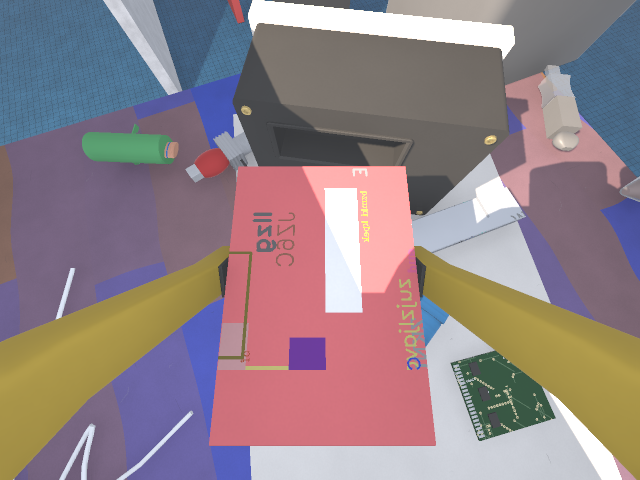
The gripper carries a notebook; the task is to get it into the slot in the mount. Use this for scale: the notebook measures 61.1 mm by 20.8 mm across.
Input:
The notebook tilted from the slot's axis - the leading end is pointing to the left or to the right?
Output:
Left

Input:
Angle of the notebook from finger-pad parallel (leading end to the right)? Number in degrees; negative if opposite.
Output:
0

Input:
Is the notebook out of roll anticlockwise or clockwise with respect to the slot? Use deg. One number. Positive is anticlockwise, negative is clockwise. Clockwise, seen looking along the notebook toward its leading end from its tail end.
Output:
0

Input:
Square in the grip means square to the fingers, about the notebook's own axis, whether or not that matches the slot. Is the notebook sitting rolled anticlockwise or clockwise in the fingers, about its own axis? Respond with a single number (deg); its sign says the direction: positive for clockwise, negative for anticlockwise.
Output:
0

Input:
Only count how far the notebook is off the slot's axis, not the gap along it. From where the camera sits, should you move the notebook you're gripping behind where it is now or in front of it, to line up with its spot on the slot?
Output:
Behind

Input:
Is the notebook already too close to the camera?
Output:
Yes

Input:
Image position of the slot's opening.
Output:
(336, 151)

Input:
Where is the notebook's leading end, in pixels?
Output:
(321, 180)

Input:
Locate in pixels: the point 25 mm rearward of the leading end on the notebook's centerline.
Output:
(321, 239)

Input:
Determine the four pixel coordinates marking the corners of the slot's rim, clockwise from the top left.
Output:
(272, 127), (406, 144), (392, 172), (279, 157)

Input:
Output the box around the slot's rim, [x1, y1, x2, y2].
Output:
[272, 127, 406, 172]

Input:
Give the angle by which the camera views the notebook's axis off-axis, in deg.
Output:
60

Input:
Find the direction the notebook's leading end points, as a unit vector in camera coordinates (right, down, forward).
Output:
[0.00, -0.96, 0.28]

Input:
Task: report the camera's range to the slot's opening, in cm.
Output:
13.3 cm

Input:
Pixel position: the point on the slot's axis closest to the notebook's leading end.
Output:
(329, 201)

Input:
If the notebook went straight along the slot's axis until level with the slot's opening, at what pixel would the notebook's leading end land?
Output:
(330, 124)

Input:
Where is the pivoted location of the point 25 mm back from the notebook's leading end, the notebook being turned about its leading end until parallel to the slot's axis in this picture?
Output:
(312, 238)
